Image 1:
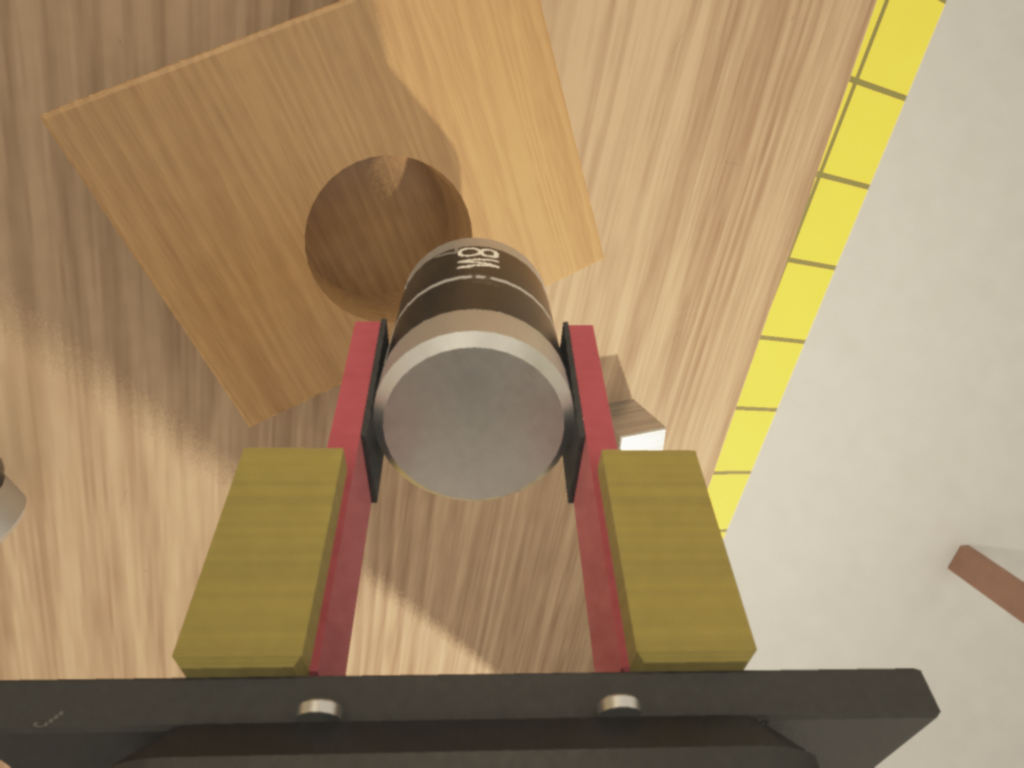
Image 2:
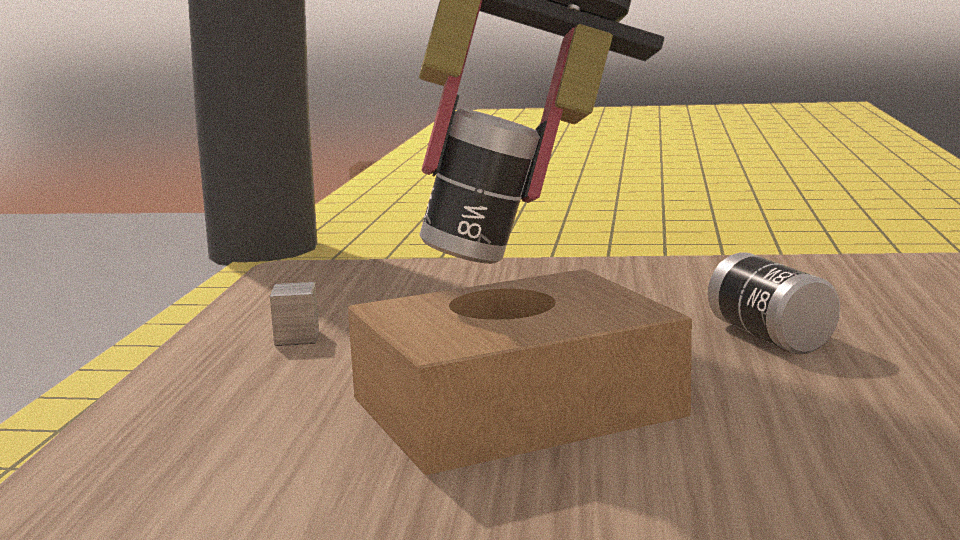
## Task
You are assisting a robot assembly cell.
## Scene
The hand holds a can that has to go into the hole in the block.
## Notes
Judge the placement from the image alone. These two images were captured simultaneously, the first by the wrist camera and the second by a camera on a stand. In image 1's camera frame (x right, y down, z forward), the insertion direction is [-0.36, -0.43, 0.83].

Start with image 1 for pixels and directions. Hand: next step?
Swing the can's back end 19 degrees right, pivoting on its leading end. Move the can 16 mm left and 12 mm up in the image. Then guide it straight in.
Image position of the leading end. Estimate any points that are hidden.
[475, 305]
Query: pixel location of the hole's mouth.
[392, 243]
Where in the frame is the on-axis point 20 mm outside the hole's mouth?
[410, 264]
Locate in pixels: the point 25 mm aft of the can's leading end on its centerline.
[475, 349]
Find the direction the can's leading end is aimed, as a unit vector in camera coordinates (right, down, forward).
[-0.04, -0.49, 0.87]
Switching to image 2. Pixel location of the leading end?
[459, 250]
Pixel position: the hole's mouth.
[502, 303]
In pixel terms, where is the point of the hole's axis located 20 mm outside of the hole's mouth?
[500, 255]
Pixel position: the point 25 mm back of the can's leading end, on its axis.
[476, 193]
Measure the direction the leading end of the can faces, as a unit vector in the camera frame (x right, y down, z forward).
[-0.28, 0.94, 0.19]
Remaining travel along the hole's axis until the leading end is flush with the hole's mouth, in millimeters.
20 mm
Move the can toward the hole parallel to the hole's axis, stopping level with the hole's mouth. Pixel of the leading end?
[461, 297]
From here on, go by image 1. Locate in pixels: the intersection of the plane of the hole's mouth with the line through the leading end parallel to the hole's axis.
[452, 281]
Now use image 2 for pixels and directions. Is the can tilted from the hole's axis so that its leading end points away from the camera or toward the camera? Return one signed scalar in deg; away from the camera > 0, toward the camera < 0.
-4
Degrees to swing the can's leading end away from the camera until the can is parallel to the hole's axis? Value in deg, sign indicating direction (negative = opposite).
4
